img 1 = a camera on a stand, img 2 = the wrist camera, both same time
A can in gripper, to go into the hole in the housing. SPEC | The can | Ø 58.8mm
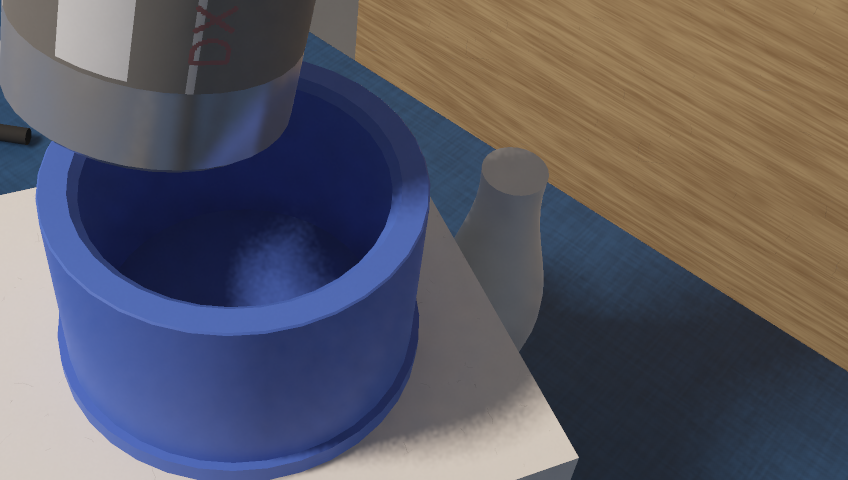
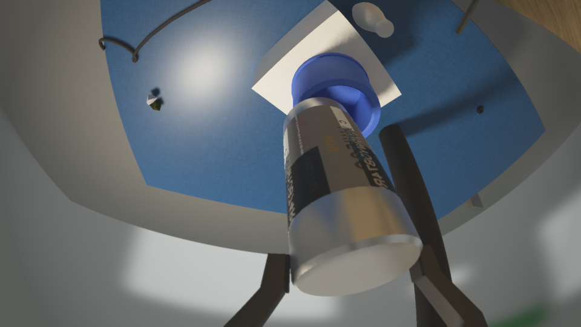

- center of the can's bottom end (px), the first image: (149, 93)
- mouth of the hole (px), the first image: (237, 177)
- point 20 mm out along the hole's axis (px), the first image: (235, 108)
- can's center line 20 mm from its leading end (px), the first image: (160, 7)
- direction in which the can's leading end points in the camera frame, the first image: [-0.25, 0.77, 0.59]
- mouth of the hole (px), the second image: (337, 118)
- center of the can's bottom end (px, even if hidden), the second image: (317, 128)
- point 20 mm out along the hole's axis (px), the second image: (341, 132)
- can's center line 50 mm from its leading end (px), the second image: (329, 164)
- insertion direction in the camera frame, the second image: [0.02, -0.78, 0.63]
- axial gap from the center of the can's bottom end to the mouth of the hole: 15 mm
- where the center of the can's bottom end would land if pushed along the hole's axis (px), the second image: (316, 117)
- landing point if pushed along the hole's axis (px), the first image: (155, 146)
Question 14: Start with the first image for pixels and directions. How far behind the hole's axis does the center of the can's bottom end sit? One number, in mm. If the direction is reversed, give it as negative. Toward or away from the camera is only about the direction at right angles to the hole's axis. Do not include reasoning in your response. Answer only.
11
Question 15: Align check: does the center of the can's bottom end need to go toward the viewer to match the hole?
yes
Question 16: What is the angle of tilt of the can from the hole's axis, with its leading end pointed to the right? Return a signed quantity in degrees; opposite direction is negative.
-11
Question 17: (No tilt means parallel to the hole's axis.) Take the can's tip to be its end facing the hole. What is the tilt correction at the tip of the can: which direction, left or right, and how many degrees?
Right, 11°
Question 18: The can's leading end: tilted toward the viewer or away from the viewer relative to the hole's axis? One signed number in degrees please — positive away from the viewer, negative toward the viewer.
-9
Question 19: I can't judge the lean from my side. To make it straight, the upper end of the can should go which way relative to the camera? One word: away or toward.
toward
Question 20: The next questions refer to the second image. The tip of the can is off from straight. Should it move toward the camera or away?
toward
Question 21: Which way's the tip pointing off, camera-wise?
Away from the camera.
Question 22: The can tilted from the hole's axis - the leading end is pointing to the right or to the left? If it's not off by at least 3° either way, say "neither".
left
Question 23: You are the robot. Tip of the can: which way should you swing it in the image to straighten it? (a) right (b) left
a
